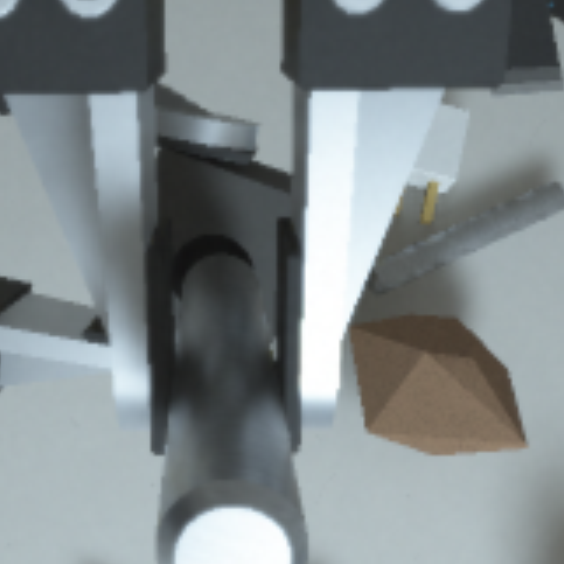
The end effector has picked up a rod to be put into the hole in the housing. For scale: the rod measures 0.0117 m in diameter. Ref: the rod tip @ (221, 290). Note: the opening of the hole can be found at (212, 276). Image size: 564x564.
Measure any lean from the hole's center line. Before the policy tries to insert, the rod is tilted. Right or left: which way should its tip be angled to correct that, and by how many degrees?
Right, 3 degrees
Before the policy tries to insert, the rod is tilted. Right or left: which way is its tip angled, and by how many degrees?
Left, 3 degrees
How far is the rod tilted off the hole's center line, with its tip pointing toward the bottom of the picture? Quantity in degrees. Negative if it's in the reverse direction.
-1
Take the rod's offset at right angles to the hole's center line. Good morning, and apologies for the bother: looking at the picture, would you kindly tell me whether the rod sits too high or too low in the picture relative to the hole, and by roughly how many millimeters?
Too low, by 1.7 mm
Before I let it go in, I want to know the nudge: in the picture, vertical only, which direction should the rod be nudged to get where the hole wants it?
Up
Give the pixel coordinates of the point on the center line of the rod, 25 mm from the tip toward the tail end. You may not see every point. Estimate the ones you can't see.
(223, 338)
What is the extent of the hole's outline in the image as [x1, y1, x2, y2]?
[170, 233, 254, 317]
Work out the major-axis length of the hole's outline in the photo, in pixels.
84
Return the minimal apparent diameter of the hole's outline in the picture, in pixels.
82
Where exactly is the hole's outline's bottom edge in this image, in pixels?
(212, 317)
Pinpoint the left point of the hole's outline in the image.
(170, 275)
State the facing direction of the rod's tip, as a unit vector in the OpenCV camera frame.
[0.01, -0.36, 0.93]
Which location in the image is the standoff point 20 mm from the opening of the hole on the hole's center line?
(205, 307)
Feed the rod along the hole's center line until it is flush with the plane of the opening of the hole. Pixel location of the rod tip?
(221, 287)
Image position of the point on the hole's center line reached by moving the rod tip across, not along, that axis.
(211, 279)
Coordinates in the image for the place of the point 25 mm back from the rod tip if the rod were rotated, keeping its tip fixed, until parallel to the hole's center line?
(213, 334)
